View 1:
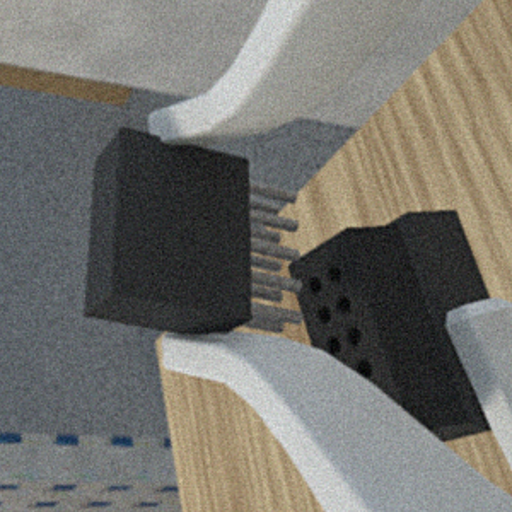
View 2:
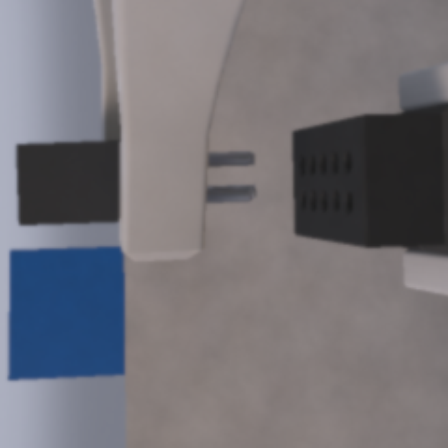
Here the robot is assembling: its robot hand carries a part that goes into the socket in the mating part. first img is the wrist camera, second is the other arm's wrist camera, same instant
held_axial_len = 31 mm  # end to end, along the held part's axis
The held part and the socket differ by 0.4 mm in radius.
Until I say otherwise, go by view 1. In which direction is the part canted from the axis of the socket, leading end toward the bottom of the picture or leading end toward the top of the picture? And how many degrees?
15 deg down
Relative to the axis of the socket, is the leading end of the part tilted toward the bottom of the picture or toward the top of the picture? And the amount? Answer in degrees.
15 deg down
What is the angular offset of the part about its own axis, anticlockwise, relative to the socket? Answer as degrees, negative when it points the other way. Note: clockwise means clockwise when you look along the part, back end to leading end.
-1
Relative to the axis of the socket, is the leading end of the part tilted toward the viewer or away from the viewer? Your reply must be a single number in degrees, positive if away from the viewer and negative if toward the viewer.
-5
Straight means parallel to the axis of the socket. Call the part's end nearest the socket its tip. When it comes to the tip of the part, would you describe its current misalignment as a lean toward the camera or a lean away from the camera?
Toward
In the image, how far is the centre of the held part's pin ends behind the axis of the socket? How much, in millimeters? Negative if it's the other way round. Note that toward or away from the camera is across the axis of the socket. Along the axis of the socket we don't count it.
+2.2
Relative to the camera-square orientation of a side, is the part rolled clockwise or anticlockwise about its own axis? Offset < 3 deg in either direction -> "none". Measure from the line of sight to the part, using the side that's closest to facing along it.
Anticlockwise
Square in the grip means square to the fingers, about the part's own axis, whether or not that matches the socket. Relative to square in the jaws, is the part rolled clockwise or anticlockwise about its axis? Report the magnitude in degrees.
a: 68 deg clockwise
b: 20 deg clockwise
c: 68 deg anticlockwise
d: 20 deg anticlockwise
d
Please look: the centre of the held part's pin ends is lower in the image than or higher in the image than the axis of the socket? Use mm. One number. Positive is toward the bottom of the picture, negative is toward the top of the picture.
-13.1
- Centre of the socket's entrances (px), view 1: (342, 340)
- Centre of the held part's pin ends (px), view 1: (287, 261)
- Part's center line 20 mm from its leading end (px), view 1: (172, 236)
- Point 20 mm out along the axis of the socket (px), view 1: (235, 354)
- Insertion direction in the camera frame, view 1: [0.92, -0.04, 0.39]
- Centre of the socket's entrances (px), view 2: (323, 182)
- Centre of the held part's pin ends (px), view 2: (252, 175)
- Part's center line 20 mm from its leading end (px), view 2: (119, 180)
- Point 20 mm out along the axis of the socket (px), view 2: (179, 185)
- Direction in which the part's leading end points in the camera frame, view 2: [1.00, -0.03, 0.01]
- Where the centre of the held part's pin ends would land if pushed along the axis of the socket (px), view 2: (296, 174)
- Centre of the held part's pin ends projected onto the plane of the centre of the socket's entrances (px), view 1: (322, 259)
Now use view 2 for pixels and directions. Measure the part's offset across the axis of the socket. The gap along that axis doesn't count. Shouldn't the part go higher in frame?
No
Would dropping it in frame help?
Yes
